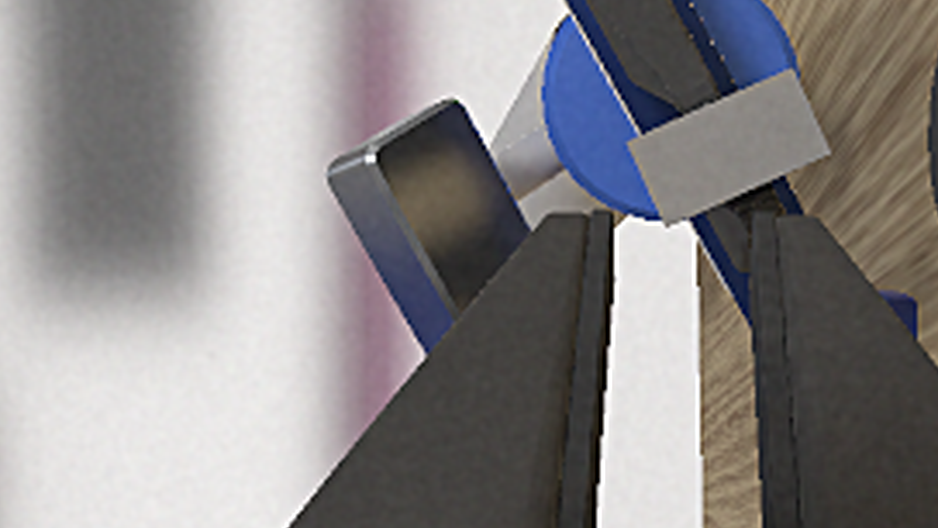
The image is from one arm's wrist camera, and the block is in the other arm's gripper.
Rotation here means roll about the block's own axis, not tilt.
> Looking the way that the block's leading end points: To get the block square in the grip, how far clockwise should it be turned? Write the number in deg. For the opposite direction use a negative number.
+5
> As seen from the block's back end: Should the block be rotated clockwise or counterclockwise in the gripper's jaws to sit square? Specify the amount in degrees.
5° clockwise
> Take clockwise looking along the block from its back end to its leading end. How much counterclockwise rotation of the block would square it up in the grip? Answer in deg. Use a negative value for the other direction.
-5
